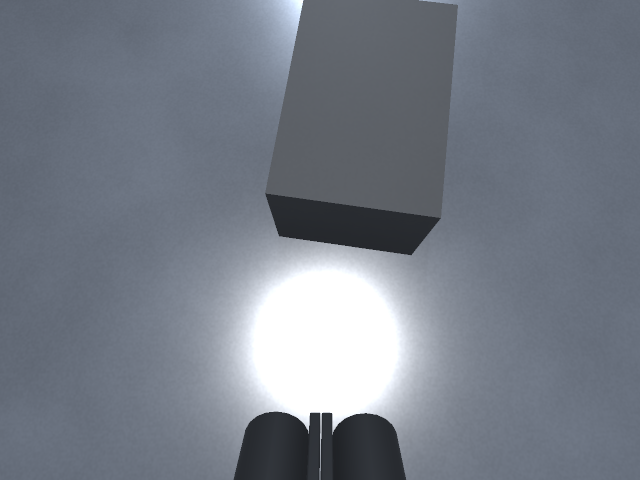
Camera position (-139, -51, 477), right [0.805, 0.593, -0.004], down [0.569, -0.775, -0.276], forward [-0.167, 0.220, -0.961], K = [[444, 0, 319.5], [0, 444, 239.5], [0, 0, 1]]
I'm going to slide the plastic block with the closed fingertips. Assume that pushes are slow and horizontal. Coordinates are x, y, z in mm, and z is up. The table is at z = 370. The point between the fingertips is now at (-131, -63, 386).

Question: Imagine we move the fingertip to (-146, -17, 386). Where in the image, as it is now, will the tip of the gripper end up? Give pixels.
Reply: (391, 212)

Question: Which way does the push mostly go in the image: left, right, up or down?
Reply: up

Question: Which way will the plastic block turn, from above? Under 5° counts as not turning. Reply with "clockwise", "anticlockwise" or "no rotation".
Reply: anticlockwise
